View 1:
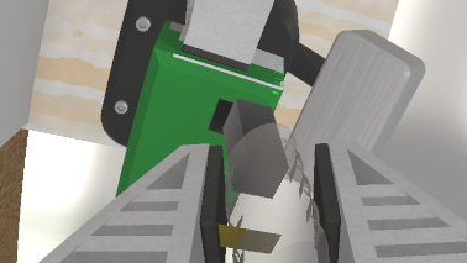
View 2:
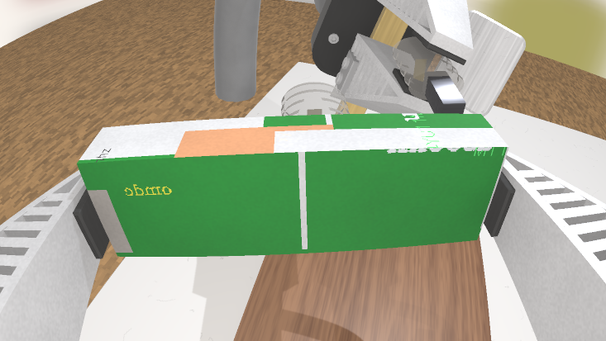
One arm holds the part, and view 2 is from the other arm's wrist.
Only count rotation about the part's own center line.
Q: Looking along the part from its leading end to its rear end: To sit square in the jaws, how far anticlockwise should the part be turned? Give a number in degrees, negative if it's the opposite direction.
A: -24
